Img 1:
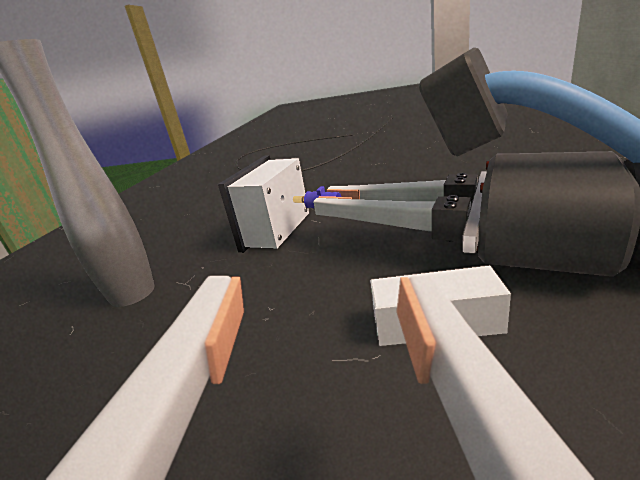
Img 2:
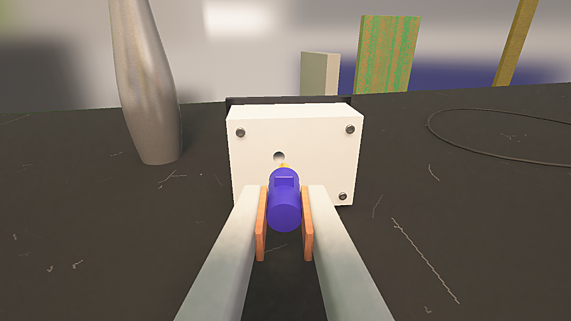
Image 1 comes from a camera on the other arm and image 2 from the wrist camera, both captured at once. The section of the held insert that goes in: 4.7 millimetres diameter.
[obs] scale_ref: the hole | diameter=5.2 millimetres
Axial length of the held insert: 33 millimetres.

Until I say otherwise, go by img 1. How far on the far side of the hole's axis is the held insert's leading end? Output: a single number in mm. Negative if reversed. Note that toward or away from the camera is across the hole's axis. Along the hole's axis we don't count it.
1.9
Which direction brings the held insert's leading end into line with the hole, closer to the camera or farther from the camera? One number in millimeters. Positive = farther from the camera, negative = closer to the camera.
-1.9
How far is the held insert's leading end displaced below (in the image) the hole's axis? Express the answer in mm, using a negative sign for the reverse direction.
0.6
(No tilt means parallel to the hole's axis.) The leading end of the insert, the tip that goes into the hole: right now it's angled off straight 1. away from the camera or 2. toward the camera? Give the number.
1
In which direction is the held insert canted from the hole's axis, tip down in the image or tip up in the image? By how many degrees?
up, 2.5°
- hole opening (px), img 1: [282, 198]
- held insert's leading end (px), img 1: [294, 199]
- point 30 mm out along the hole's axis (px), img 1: [322, 197]
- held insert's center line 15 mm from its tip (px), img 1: [313, 200]
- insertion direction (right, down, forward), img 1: [-0.92, -0.03, 0.38]
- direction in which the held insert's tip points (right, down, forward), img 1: [-0.89, -0.08, 0.45]
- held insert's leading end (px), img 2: [284, 167]
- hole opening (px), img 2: [278, 157]
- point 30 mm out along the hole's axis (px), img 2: [285, 193]
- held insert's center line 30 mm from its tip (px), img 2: [284, 212]
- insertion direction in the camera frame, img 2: [-0.09, -0.42, 0.90]
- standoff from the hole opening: 8.2 mm
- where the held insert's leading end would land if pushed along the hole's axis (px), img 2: [282, 159]
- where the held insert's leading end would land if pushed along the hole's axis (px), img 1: [283, 199]
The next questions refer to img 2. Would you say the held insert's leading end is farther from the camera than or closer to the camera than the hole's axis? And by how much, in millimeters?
farther, 1.5 mm
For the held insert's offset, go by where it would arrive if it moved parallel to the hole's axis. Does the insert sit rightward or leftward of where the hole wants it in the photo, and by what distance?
Rightward, 1.3 mm
